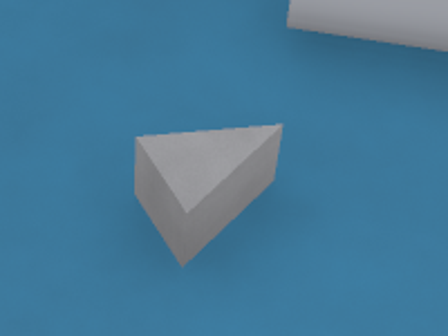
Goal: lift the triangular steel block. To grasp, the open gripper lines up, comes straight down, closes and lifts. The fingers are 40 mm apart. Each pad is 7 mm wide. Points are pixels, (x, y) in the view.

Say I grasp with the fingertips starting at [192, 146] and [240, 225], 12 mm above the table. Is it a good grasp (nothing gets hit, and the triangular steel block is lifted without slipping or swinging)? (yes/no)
yes
